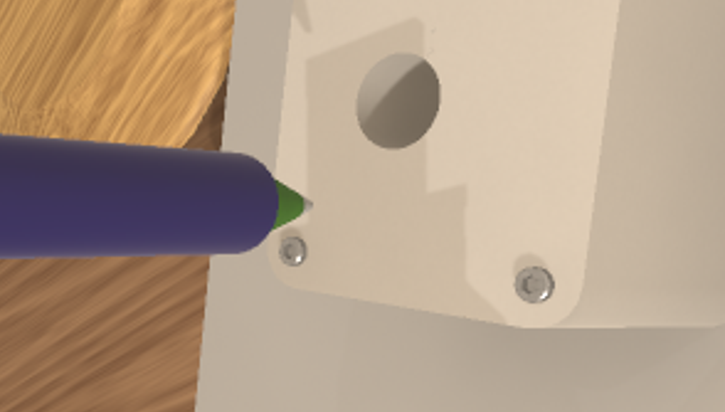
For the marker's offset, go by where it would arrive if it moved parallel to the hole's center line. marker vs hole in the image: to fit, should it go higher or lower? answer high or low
high
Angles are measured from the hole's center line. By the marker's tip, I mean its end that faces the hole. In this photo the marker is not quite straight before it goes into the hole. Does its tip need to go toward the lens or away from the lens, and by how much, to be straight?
Toward the lens, 12°
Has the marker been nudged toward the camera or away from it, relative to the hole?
Toward it
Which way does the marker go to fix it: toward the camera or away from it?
Away from the camera, 3.3 mm.
